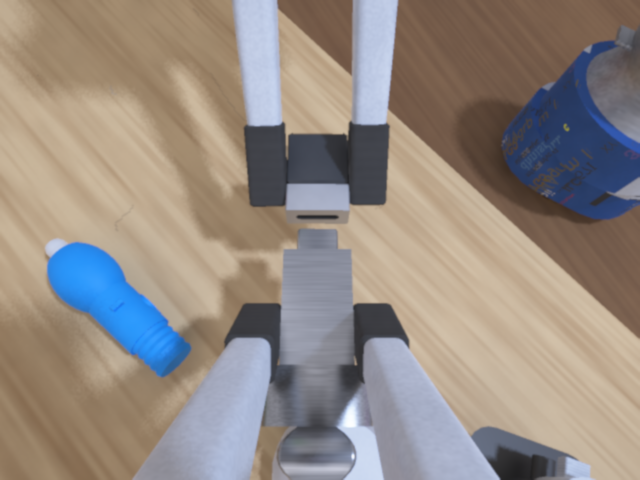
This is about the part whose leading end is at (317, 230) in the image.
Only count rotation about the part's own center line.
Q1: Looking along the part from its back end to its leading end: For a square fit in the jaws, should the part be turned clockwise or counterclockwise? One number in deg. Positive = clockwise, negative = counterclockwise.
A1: 0.0
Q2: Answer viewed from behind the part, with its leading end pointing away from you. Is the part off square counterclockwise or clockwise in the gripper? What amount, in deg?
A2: 0.0°
